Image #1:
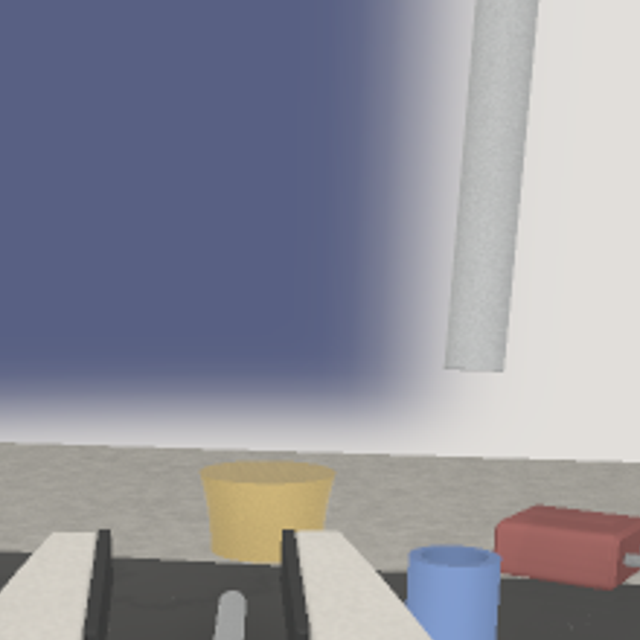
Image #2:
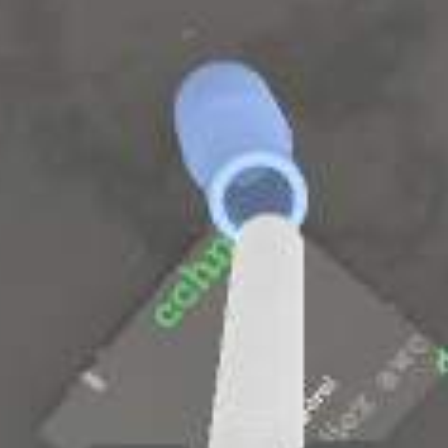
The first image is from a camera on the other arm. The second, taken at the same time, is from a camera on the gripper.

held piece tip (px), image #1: (473, 370)
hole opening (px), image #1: (454, 555)
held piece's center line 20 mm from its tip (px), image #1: (486, 225)
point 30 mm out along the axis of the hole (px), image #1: (466, 351)
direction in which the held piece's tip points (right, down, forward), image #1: [-0.05, 0.99, 0.16]
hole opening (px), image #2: (258, 200)
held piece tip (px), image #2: (269, 247)
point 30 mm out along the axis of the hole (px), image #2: (281, 258)
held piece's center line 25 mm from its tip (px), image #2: (264, 311)
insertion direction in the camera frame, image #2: [-0.10, -0.37, 0.92]
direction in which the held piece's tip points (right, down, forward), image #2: [0.02, -0.39, 0.92]
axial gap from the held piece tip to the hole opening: 27.4 mm
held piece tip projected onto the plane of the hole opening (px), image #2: (249, 195)
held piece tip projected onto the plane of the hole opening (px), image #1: (463, 555)
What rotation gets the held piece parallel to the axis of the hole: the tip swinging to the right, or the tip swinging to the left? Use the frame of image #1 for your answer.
right
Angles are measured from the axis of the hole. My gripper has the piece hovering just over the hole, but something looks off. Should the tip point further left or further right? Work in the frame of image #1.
Further right.
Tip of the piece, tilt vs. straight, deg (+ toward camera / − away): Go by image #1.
7°
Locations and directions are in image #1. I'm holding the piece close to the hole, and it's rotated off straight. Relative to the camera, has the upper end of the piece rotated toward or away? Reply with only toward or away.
away
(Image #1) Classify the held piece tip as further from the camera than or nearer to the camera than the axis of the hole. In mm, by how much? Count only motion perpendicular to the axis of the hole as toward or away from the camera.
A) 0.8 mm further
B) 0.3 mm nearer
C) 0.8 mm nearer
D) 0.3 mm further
A
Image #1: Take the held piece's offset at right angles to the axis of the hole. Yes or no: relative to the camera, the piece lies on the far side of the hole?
Yes
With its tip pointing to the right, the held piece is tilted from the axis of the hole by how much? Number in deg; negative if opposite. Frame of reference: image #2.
7
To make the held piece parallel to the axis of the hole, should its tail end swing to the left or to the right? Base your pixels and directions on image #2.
right
